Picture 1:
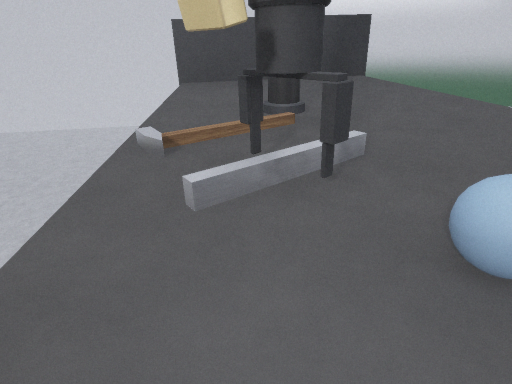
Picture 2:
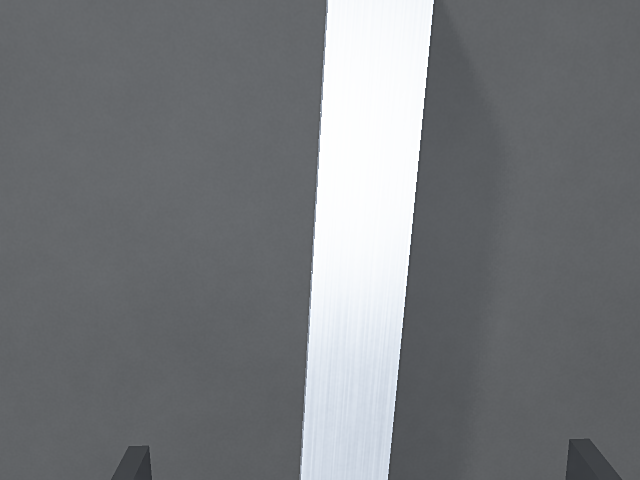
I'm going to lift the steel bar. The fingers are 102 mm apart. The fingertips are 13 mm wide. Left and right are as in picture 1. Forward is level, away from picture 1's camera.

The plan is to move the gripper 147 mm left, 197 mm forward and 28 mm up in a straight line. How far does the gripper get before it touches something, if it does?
About 37 mm
